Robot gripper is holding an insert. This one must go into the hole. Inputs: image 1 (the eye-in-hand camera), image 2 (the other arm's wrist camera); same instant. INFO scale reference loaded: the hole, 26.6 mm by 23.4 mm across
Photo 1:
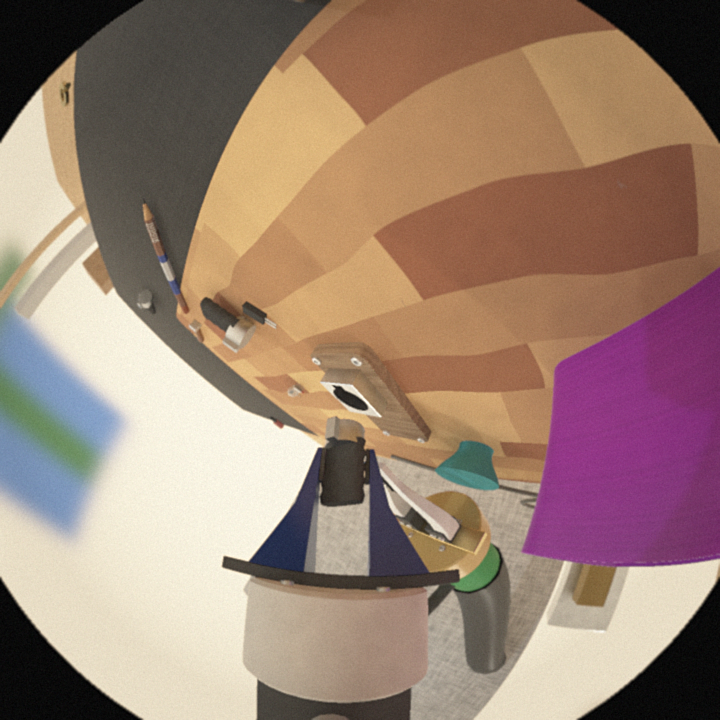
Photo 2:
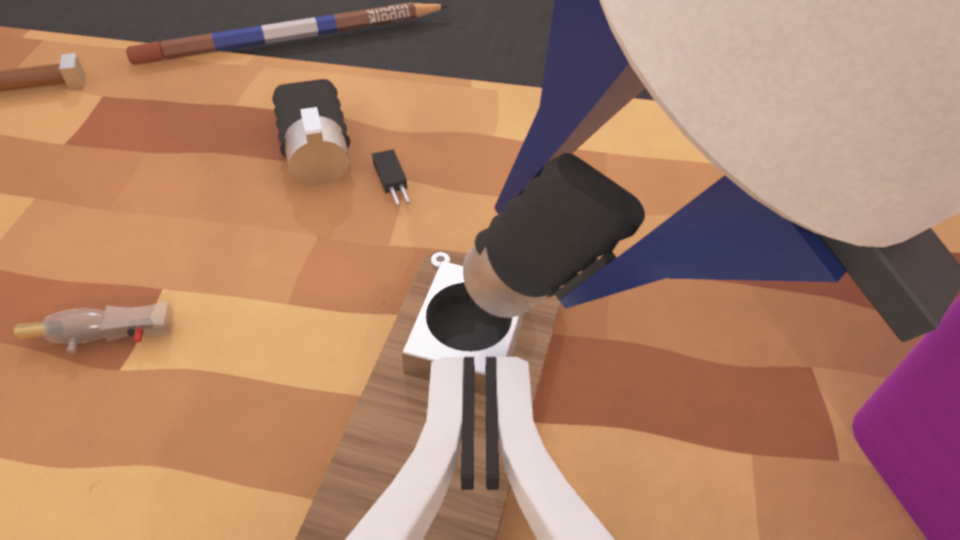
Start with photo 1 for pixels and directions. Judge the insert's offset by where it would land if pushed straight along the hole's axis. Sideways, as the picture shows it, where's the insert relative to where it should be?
Too far right
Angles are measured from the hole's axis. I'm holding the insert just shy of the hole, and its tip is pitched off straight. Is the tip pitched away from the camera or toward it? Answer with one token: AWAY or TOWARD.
AWAY
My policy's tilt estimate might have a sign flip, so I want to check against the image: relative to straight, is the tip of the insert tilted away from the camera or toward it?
The tip is tilted away from the camera.
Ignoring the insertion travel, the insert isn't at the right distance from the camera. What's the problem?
It's too close to the camera.
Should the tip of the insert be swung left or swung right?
It should be swung right.
